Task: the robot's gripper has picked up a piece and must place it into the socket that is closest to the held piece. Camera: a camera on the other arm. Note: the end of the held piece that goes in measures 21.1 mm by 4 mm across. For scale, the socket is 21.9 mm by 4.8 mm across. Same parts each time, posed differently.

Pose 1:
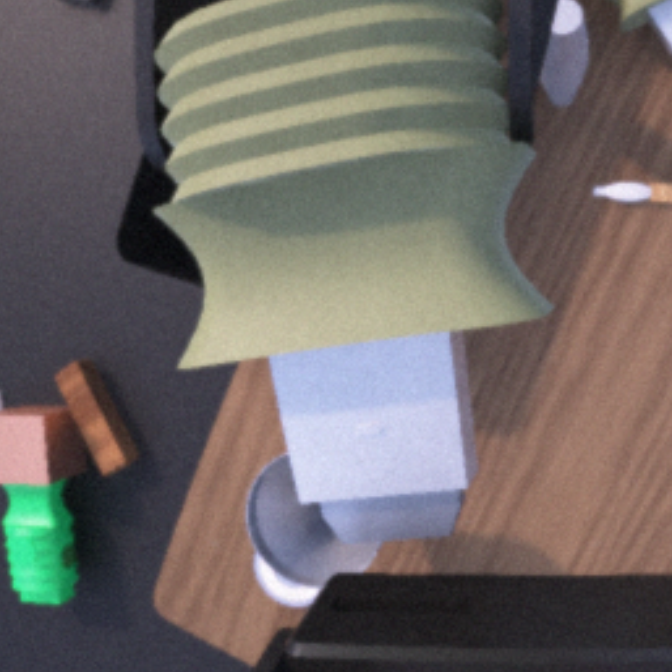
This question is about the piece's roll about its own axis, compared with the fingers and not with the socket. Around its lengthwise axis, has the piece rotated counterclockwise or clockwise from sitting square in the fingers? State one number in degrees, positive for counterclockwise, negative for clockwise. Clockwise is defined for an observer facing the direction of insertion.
-4

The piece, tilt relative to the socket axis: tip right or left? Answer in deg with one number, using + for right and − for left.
6

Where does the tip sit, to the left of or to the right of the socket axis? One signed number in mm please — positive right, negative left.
0.3

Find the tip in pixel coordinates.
(398, 536)

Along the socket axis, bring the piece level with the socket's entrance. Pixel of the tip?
(402, 597)

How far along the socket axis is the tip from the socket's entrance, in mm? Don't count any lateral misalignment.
9.9 mm

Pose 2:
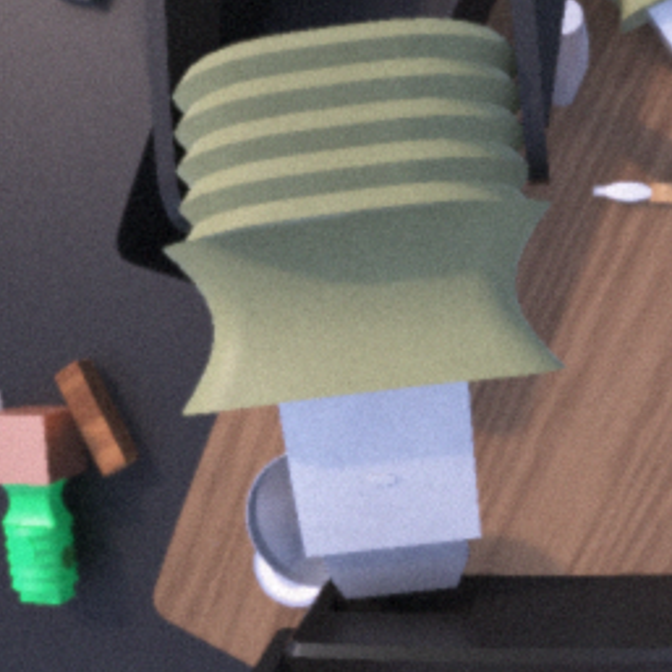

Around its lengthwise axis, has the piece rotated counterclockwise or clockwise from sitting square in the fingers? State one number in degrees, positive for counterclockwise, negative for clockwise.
7

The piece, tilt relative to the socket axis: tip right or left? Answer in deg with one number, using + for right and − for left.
4

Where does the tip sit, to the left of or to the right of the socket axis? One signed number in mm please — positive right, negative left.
0.2

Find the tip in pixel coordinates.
(401, 589)

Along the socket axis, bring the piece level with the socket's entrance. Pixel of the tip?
(403, 606)

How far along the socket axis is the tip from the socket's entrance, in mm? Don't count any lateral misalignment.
2.8 mm

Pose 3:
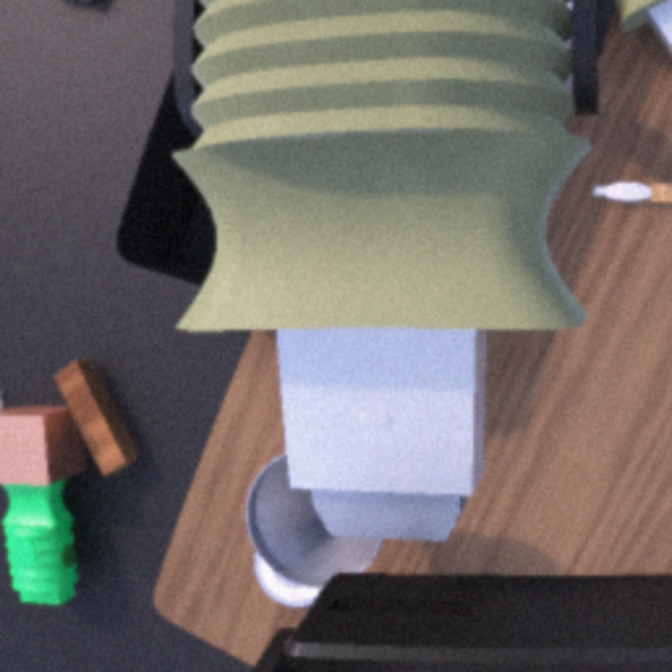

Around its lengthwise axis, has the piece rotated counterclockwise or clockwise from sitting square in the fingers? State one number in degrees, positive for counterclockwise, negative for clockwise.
0

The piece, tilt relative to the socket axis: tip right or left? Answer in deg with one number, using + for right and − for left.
-1

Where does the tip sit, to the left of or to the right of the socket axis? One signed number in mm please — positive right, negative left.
-0.9

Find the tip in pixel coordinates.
(390, 534)

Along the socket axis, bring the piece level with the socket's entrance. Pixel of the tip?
(396, 617)

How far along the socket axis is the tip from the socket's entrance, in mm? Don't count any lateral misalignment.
12.8 mm
